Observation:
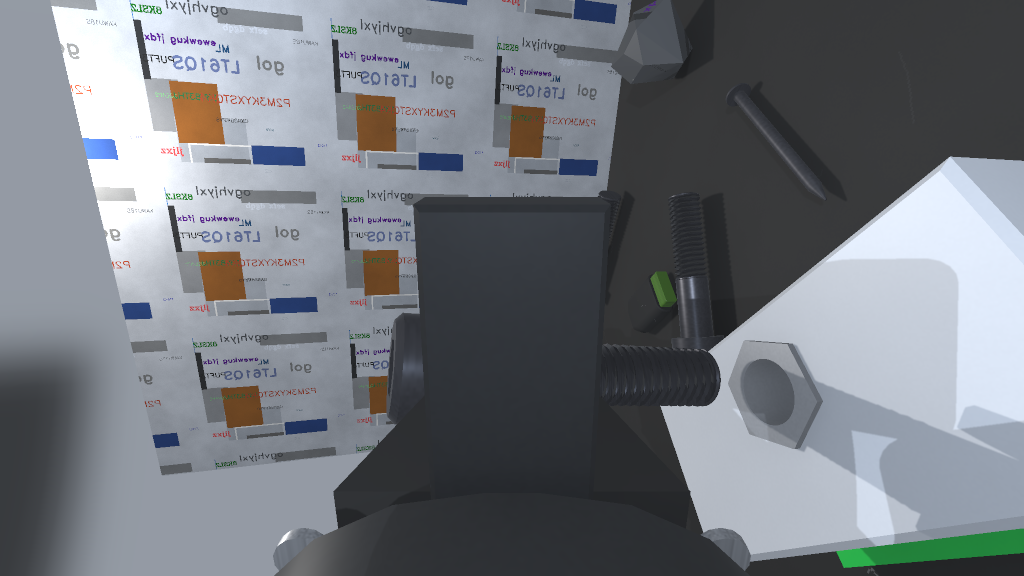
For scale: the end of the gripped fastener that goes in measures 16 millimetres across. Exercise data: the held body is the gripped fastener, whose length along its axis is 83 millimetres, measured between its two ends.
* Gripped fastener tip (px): (702, 377)
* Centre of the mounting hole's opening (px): (767, 391)
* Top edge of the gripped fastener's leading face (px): (699, 351)
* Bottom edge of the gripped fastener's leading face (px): (704, 404)
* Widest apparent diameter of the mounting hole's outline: 69 px
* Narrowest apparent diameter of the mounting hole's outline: 48 px
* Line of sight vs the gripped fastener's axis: 51 degrees
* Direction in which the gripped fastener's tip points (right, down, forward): [0.95, 0.08, 0.29]
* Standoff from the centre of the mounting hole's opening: 0.0115 m
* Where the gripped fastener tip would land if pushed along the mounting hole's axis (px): (737, 374)
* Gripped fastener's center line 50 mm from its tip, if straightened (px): (528, 393)
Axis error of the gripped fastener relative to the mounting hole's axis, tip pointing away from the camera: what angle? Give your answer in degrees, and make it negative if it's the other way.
+3
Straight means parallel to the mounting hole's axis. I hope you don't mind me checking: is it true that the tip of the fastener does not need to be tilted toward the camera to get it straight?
No
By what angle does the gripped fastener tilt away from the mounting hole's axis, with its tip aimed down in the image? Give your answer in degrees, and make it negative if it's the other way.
+6
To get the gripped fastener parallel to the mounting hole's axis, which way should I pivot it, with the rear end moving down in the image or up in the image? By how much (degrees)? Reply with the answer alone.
Down, 6 degrees
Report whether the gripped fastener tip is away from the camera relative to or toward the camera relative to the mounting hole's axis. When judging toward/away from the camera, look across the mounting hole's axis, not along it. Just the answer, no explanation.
Away
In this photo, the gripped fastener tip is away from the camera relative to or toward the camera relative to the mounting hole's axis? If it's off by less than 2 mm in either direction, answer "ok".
Away
